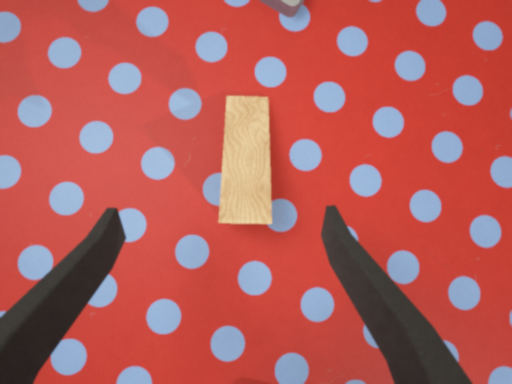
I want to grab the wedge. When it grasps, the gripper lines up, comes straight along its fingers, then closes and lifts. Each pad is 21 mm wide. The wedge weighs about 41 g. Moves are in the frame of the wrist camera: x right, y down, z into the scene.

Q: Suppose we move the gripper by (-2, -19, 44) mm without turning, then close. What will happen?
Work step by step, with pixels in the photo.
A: Open fingertips: (149, 187) and (305, 186)
Their height above the table: 24 mm
Way in: clear.
The fingers overlap it by 32 mm from their tips.
Width at the pads: 31 mm
Once gripped, the pads press on it head-on.
Weight: about 41 g
Center of mass: (246, 174)
The pads can hold that.
Answer: It's held firmly, and lifts cleanly.

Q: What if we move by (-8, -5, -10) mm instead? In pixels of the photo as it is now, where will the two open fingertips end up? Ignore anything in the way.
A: (95, 214) and (310, 212)

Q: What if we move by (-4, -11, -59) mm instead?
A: (24, 207) and (350, 204)

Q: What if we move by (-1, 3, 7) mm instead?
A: (126, 228) and (318, 226)

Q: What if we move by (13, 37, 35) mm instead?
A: (168, 279) and (332, 275)

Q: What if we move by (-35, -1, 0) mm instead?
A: (52, 220) and (255, 218)

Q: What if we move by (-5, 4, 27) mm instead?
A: (133, 225) and (305, 223)
